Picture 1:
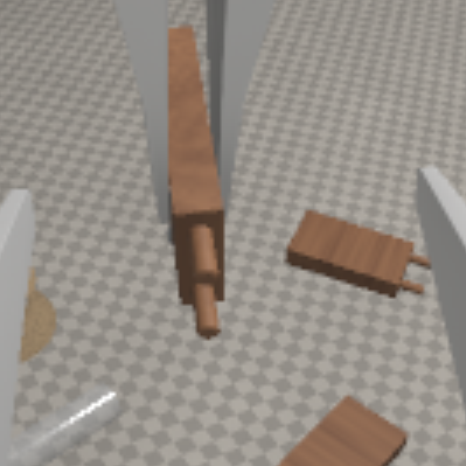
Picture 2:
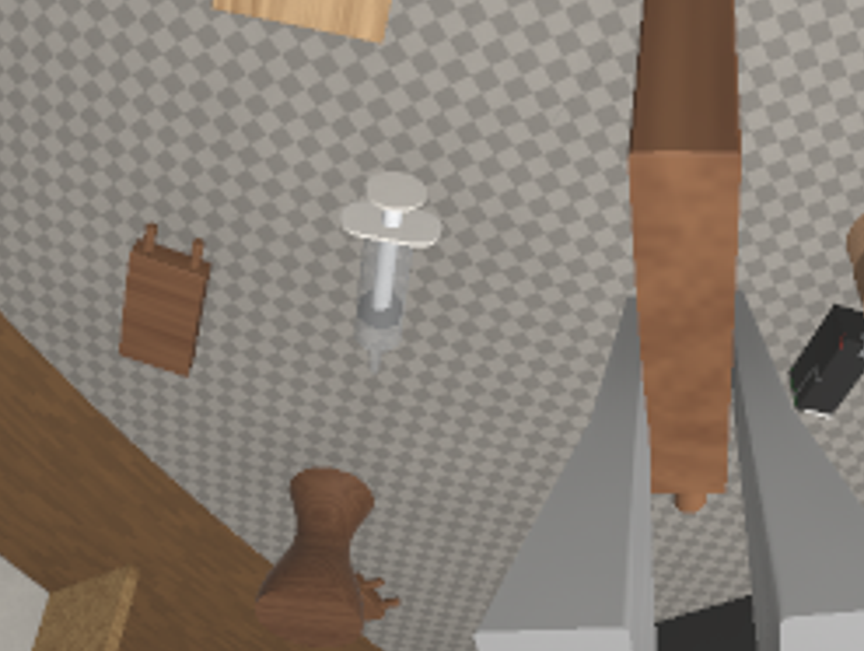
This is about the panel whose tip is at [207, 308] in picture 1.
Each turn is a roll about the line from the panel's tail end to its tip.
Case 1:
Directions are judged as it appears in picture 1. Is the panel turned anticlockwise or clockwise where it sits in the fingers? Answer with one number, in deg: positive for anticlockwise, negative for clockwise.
+3
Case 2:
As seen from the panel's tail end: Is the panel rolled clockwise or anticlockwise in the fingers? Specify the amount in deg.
clockwise, 3°
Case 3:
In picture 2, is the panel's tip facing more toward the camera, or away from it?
away
